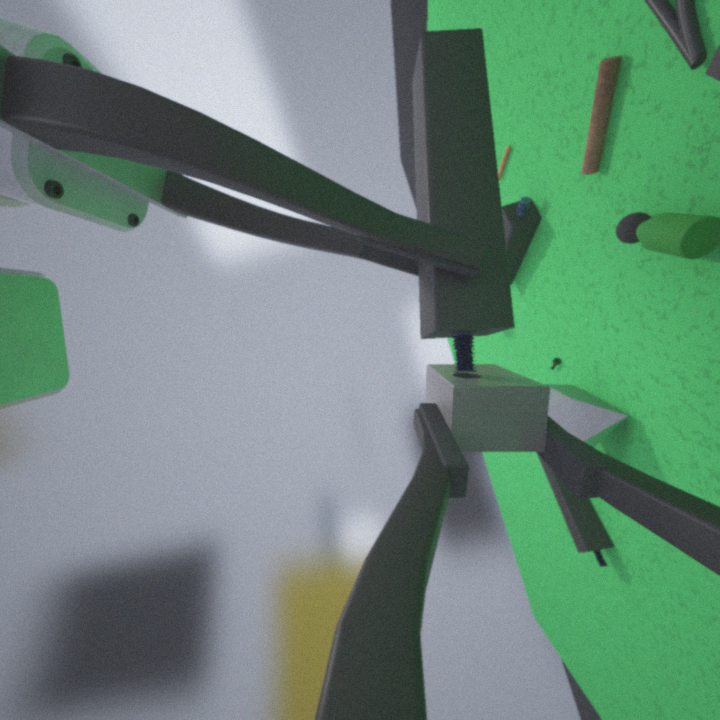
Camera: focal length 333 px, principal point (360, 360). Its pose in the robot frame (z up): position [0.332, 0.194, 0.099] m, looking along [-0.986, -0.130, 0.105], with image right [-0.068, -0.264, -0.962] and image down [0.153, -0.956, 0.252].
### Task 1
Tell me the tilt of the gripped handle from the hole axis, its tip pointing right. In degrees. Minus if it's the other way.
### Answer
6
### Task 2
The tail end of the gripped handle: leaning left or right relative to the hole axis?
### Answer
Left
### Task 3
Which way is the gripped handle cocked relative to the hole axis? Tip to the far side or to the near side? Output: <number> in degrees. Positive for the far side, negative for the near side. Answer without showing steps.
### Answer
-10
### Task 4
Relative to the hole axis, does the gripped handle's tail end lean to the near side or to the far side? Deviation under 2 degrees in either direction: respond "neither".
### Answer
Far side
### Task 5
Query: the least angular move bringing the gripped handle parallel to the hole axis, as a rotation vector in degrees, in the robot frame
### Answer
[-4, -3, -10]
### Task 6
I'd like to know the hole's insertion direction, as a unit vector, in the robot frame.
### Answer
[0.00, -0.96, 0.26]
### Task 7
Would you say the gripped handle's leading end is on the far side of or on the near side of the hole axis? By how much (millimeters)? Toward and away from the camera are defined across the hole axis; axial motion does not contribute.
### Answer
Far side, 1.5 mm
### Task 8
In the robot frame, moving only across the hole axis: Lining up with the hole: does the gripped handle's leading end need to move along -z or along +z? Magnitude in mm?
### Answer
-z, 0.1 mm
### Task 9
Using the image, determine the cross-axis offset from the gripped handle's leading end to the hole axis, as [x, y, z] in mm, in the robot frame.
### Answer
[1.6, 0.0, -0.1]
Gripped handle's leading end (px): (465, 372)
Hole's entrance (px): (466, 375)
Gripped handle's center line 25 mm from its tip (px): (460, 300)
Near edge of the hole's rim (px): (466, 378)
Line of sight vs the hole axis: 79 degrees
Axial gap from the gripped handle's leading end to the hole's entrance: 0.9 mm
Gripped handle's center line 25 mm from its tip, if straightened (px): (469, 298)
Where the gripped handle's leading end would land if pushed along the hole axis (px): (465, 374)
